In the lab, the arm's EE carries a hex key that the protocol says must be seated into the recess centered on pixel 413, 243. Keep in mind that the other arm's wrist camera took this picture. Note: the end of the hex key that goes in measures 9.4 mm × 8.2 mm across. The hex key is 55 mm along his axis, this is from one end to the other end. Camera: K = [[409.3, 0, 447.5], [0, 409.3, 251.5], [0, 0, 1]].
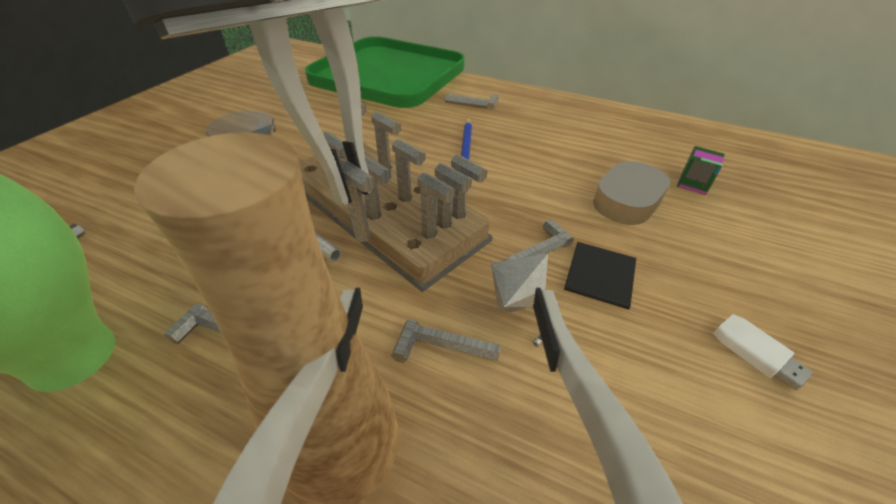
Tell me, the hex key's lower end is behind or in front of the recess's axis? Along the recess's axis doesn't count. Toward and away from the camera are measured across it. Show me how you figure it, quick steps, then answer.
Bottom at [363, 237], recess at [413, 243]
Gap along the axis ≈ 0.3 mm
Pushed straight in, it lands at [363, 238]
Its miss has a component of 10.6 px away from the viewer
Scale that way ≈ 1.08 px/mm
Offset = 10.6 / 1.08 = 9.8 mm
Answer: behind

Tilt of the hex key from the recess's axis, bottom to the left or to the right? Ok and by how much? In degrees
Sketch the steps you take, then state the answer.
Bottom at [363, 237]
50 mm back along its center line: [348, 171]
If it were straight, that would be at [351, 170]
The difference has a component of 3.4 px to the left
At about 1.88 px/mm, that's 3.4 / 1.88 = 1.8 mm
Its rear end leans asin(1.8 / 50) = 2° that way, so its bottom points to the right
Answer: right, 2°

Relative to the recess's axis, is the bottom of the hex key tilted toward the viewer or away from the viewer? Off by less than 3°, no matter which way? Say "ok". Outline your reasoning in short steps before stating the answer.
If it were straight, the hex key would be seen about 48° from end-on
It's seen about 47° from end-on
Its rear end leans 48 - 47 = 1° toward the viewer, so its bottom points away from the viewer
Answer: ok

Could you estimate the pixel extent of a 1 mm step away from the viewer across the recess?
1.1

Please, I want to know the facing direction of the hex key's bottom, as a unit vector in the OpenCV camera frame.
[0.01, 0.69, 0.72]

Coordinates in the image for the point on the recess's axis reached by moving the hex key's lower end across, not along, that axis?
[413, 242]
